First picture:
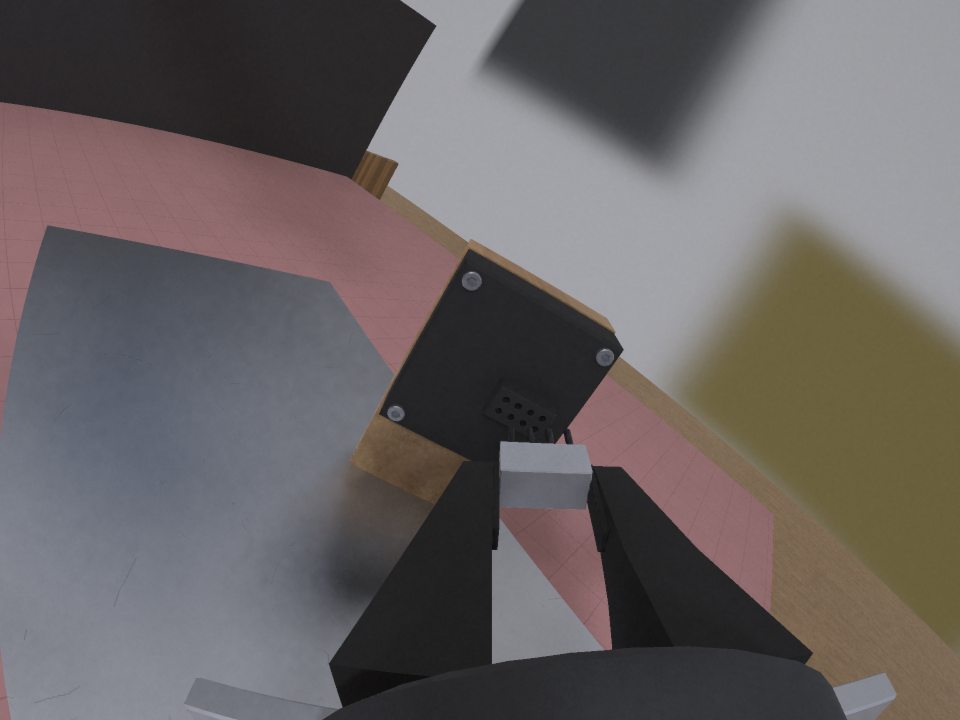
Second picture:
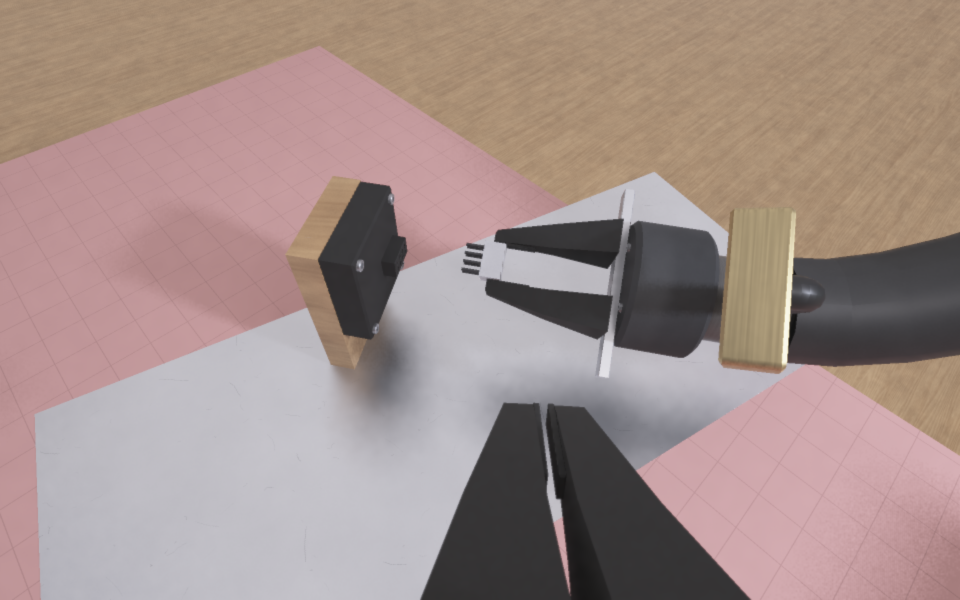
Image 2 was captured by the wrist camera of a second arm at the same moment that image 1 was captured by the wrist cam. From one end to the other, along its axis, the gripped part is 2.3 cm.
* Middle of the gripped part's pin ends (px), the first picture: [538, 438]
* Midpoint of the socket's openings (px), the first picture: [520, 415]
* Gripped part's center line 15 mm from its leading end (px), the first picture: [542, 470]
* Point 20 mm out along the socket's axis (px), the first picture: [522, 445]
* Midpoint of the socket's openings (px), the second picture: [401, 257]
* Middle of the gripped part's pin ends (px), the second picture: [464, 257]
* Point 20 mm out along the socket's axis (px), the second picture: [432, 262]
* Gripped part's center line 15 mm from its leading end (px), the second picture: [489, 261]
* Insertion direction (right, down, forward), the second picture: [-0.98, -0.17, 0.11]
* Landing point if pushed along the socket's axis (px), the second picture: [396, 246]
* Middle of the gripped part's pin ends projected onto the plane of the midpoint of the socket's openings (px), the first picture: [530, 374]
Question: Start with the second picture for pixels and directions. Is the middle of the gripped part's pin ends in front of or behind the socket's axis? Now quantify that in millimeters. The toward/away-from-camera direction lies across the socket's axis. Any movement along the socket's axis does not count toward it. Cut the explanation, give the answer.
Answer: 15.0 mm in front
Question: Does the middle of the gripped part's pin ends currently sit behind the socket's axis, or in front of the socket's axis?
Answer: In front
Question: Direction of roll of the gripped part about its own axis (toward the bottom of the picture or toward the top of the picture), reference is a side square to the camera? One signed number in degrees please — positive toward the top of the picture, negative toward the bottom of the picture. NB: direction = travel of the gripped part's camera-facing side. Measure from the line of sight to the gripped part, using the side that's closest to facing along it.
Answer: 14.8
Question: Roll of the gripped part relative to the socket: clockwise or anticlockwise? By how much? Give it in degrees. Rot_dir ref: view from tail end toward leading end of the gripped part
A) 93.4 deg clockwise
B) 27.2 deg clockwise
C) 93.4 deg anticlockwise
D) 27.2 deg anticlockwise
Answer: D
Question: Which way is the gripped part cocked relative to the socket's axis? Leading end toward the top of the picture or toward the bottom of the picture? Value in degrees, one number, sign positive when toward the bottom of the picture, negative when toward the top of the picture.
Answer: 0.0
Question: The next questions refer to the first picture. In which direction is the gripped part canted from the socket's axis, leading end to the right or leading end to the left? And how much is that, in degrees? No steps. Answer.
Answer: 0.0 deg
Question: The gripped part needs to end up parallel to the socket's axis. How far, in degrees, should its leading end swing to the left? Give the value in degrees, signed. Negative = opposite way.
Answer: 0.0
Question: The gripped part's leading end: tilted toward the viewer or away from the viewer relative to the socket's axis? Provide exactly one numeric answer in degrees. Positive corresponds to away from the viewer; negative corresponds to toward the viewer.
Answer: 0.0
